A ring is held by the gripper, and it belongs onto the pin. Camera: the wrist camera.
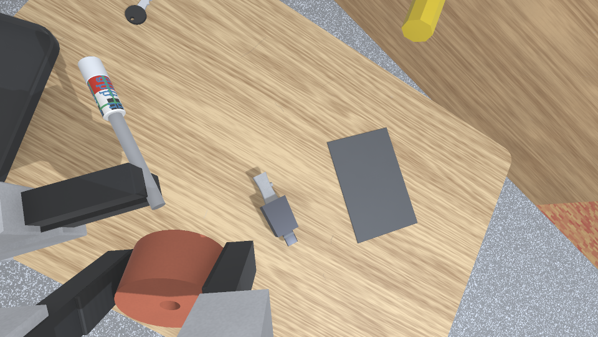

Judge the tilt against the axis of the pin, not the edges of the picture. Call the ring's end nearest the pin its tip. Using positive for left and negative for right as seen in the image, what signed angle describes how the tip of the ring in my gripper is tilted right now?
-32°
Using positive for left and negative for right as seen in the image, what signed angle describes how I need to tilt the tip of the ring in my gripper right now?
32°
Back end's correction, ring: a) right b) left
a
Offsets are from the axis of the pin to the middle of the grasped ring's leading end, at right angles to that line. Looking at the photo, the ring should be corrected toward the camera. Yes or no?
No
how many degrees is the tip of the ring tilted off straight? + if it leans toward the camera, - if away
-34°
